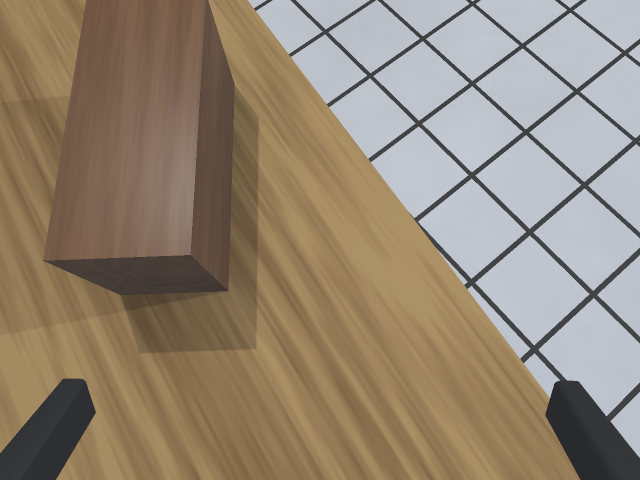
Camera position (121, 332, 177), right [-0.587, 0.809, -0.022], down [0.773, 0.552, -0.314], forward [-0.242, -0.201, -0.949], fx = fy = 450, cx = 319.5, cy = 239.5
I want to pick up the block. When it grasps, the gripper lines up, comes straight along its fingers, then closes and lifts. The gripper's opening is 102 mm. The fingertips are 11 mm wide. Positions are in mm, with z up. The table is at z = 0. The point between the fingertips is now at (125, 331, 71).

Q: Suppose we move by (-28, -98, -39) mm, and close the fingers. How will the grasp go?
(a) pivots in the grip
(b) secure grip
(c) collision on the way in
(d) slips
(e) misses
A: b

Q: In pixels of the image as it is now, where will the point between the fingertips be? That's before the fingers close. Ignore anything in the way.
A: (149, 162)

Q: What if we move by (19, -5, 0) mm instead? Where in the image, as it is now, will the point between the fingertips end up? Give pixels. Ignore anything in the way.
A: (246, 457)

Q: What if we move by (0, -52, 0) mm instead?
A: (147, 268)
